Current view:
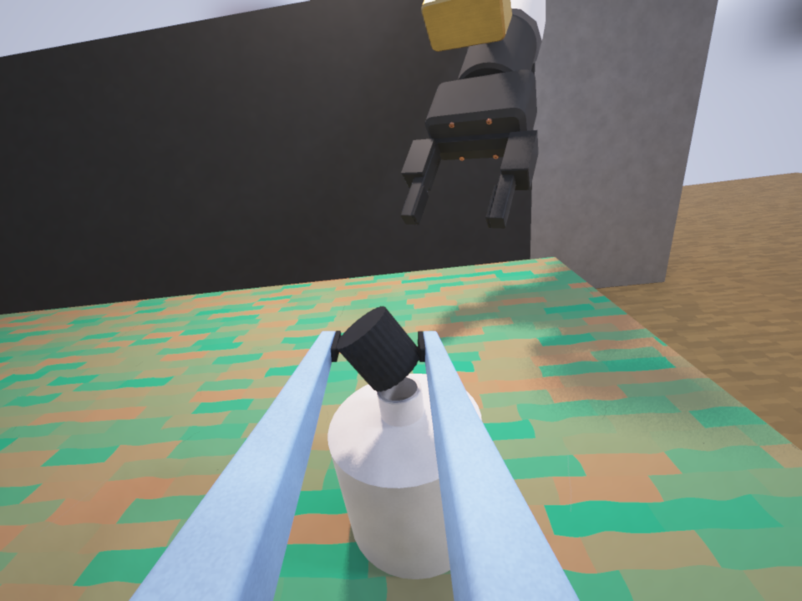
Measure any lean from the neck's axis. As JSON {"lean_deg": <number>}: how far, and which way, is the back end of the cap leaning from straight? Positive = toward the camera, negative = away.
{"lean_deg": -7}

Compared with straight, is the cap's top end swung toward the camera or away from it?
The top end is swung away from the camera.

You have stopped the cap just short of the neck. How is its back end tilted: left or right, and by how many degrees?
Left, 29°

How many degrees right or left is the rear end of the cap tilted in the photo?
29° left.

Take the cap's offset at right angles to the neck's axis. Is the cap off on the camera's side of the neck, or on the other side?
the camera's side
